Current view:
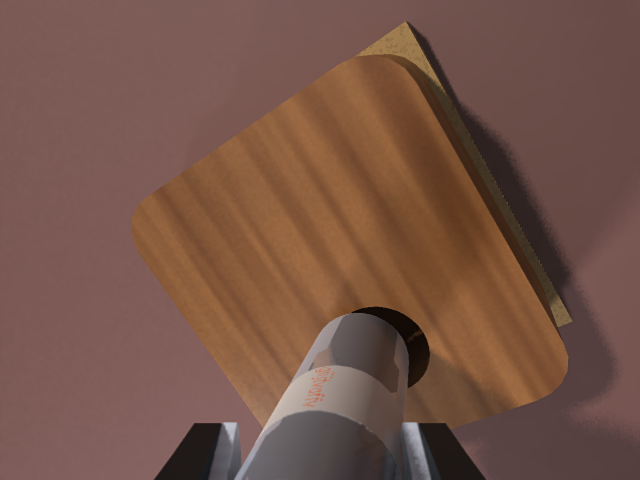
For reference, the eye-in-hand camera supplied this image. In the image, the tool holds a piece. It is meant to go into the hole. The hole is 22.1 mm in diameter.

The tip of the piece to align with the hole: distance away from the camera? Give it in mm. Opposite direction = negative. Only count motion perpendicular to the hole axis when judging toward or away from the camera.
-1

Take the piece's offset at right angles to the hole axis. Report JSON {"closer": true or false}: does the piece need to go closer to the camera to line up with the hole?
{"closer": true}

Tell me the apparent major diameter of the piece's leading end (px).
87 px

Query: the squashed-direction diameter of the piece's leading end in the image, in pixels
80 px

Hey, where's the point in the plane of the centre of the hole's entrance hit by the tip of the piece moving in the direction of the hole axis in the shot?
[362, 350]

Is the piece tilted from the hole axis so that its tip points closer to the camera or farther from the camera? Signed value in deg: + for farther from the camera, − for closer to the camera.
11

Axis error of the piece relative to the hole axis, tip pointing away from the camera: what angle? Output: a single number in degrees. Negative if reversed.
11

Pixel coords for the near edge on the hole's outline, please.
[391, 309]

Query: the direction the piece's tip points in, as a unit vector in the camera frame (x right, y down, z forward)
[0.19, -0.15, 0.97]

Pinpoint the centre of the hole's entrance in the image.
[379, 351]

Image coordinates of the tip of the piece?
[360, 357]
